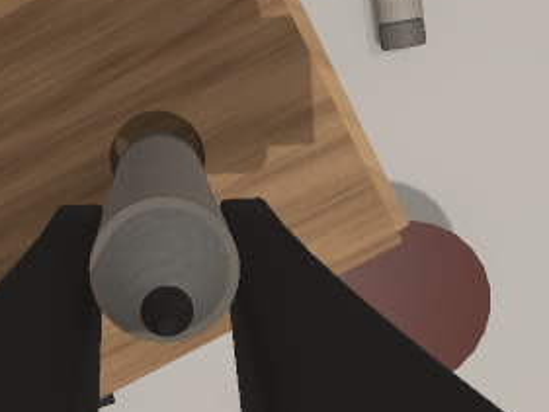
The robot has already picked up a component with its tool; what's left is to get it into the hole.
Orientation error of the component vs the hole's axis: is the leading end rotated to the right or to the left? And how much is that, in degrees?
0°
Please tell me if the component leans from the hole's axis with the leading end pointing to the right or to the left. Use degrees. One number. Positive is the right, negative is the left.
0
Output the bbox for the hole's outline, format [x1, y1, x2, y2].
[109, 110, 204, 205]
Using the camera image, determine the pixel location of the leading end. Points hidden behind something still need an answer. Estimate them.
(159, 173)
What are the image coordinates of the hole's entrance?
(157, 158)
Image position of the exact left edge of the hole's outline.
(109, 158)
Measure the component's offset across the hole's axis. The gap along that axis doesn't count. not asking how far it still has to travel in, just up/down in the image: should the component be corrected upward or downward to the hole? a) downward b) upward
b
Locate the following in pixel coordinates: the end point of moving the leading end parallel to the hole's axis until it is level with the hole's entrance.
(159, 170)
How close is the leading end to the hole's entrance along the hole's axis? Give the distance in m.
Hard to tell from nearly end-on: roughly 0.0000 to 0.0110 m. A side view would help.
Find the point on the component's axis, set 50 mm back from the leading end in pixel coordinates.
(162, 220)
